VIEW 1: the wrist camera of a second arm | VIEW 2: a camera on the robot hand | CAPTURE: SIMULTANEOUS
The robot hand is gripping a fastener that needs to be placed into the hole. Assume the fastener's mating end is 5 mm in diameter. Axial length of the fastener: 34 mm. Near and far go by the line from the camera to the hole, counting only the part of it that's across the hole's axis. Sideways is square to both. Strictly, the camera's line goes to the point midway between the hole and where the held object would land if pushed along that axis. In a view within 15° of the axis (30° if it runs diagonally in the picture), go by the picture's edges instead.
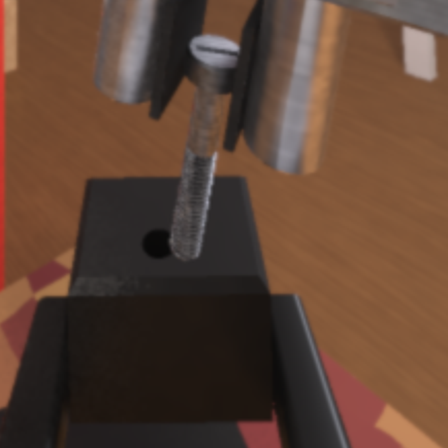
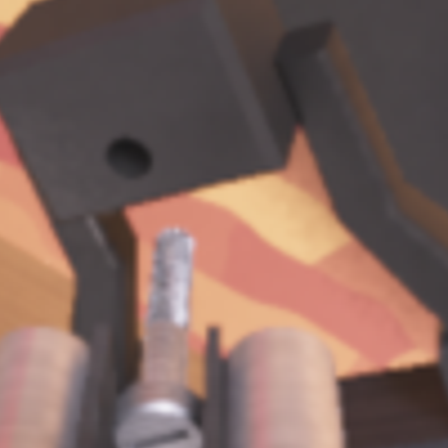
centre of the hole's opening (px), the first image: (158, 243)
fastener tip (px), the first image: (184, 246)
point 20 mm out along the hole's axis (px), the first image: (156, 133)
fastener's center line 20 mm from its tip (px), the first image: (203, 131)
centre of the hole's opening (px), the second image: (128, 158)
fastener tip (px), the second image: (174, 243)
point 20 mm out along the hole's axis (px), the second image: (83, 251)
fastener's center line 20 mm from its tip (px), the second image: (165, 351)
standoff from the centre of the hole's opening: 7.6 mm
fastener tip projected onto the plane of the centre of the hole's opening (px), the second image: (187, 209)
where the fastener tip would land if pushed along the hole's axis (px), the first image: (186, 292)
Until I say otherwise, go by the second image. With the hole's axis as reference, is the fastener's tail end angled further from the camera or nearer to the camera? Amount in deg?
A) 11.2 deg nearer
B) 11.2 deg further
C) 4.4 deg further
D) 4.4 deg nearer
D
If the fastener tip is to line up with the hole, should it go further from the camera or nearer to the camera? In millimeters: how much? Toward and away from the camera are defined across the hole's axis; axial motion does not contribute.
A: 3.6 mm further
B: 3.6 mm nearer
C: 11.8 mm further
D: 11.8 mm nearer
B
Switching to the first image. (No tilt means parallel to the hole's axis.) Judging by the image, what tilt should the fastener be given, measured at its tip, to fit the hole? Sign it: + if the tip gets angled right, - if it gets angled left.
9.8°
